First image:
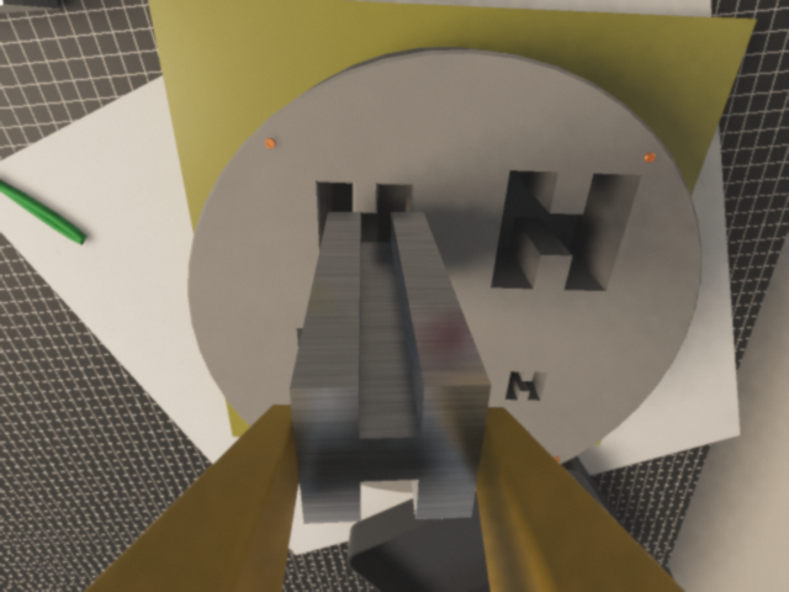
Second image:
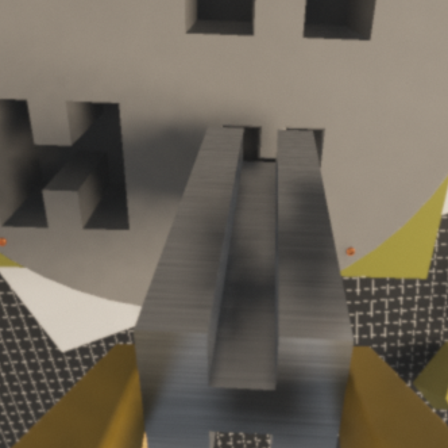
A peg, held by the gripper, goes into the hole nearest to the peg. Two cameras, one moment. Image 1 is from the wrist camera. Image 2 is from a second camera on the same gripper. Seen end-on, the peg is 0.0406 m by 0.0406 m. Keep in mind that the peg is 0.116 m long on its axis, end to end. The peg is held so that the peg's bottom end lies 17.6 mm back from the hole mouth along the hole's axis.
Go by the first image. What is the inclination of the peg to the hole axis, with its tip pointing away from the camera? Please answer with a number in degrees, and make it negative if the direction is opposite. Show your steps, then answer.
If it were straight, the peg would be seen about 25° from end-on
It's seen about 23° from end-on
Its back end leans 25 - 23 = 2° closer to the camera, so its tip points farther from the camera
Answer: 2

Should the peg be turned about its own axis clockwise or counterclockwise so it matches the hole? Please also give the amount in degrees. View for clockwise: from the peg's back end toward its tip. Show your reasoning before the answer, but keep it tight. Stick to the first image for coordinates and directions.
Across its tip, its midline runs from (330, 256) to (421, 256)
Matched to the hole, that would run from (330, 255) to (421, 256)
So it's rolled about 1° counterclockwise
Answer: 1° clockwise

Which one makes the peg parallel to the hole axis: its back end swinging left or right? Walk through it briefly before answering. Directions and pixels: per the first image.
Tip at (375, 256)
50 mm back along its center line: (379, 311)
If it were straight, that would be at (371, 315)
The difference has a component of 7.3 px right
At about 2.86 px/mm, that's 7.3 / 2.86 = 2.6 mm
Its back end leans asin(2.6 / 50) = 3° that way, so its tip points left
Answer: Left

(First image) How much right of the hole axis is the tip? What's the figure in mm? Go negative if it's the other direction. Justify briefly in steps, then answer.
Tip at (375, 256), hole at (365, 228)
Gap along the axis ≈ 17.6 mm
Pushed straight in, it lands at (376, 240)
Its miss has a component of 13.0 px right
Scale that way ≈ 2.1 px/mm
Offset = 13.0 / 2.1 = 6.2 mm
Answer: 6.2

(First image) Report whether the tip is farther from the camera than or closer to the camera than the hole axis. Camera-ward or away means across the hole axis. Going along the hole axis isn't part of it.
Farther

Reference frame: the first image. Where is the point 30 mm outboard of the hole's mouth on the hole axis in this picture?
(361, 255)

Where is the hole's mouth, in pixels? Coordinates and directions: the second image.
(269, 175)

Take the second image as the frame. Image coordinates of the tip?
(258, 177)

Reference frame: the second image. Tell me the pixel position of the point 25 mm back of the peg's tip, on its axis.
(256, 205)

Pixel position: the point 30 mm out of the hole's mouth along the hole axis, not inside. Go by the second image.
(273, 204)

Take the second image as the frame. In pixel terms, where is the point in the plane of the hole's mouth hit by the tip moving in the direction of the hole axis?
(257, 161)

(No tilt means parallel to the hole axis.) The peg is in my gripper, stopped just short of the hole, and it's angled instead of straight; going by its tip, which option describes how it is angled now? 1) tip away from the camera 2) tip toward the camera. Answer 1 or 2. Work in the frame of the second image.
2

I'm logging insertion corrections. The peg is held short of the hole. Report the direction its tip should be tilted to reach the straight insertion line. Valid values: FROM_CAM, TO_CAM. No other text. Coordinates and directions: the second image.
FROM_CAM

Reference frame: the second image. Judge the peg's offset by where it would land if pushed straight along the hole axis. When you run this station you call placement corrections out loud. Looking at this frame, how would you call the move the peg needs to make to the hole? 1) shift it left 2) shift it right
2

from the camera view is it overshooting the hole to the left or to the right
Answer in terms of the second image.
to the left
